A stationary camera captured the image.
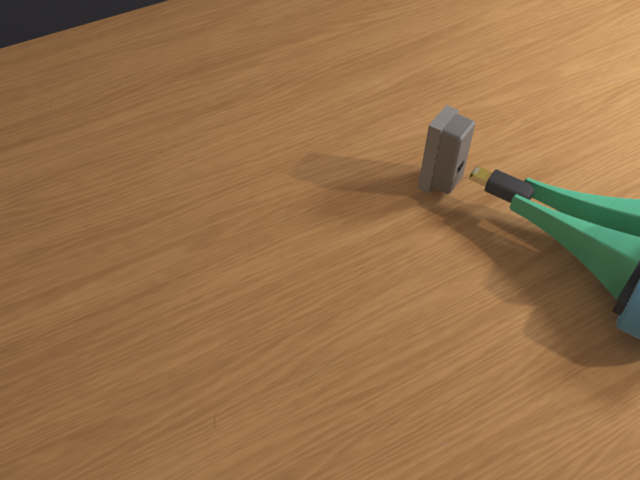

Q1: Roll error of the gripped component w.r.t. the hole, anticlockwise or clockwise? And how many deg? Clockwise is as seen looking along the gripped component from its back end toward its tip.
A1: Can't tell exactly from this view: probably between 27° clockwise and 5° anticlockwise. I'd look again from closer, or from another side.
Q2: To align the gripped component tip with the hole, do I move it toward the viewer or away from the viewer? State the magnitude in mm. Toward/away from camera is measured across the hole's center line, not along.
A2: Can't tell exactly from this view: probably between 7.0 mm toward and 8.0 mm away. A closer look or another angle would help.
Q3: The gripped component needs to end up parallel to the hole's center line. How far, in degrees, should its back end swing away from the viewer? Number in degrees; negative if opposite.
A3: 0
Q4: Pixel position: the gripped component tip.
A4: [472, 172]
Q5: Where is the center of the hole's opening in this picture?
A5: [460, 166]
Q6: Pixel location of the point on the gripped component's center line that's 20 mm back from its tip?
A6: [495, 182]
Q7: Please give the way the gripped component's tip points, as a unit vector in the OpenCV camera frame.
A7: [-0.83, -0.44, 0.34]
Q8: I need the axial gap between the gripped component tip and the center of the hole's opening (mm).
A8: 11.1 mm
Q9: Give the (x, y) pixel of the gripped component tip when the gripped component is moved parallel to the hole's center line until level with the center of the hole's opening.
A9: [460, 166]
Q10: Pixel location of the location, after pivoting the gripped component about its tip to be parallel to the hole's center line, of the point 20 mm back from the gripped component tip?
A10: [495, 182]
